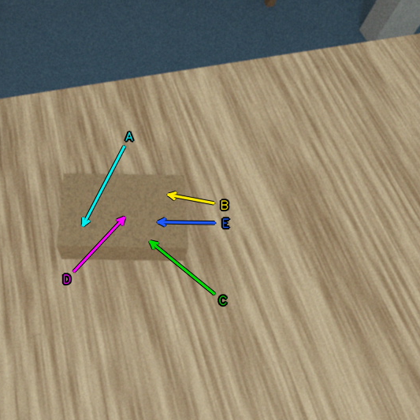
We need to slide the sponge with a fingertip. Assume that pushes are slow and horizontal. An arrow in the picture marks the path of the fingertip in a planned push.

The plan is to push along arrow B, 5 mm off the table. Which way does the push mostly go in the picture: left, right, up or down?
left

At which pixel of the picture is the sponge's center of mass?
[123, 216]

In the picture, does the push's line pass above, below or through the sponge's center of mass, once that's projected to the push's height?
Above it

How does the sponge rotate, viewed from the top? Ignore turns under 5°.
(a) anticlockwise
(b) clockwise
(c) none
a
